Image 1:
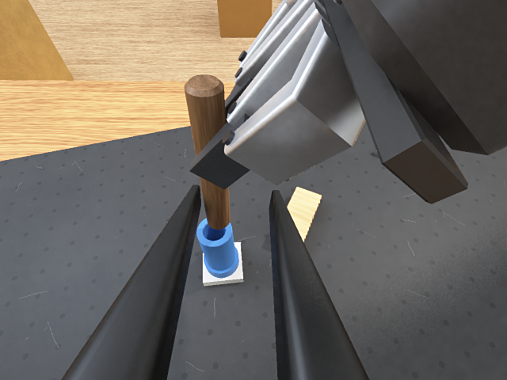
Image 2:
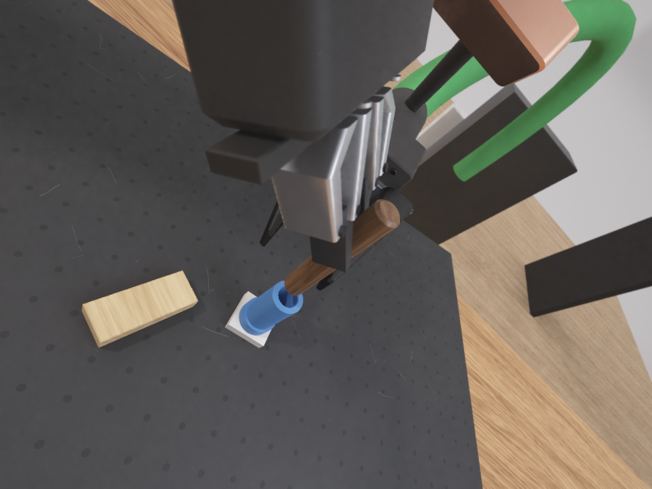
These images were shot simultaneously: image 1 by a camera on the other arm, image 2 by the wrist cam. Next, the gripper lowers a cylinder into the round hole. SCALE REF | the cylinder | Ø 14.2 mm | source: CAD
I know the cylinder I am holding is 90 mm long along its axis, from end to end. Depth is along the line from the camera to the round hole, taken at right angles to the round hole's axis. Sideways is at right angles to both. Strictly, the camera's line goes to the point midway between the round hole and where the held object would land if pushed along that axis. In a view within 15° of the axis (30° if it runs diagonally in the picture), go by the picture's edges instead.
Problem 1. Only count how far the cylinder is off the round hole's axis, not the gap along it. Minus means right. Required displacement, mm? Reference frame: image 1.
4.1 mm
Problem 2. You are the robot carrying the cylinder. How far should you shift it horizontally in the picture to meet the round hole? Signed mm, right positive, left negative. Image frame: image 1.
-4.1 mm
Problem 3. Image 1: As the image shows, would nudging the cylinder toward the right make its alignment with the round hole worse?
Yes
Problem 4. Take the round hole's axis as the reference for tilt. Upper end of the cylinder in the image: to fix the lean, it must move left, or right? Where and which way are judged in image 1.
left
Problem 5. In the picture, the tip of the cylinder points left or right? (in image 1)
left
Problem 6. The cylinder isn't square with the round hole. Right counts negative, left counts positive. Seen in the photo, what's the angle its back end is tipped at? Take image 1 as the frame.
-3°
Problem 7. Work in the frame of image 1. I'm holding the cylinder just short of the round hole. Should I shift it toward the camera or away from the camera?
I should shift it away from the camera.
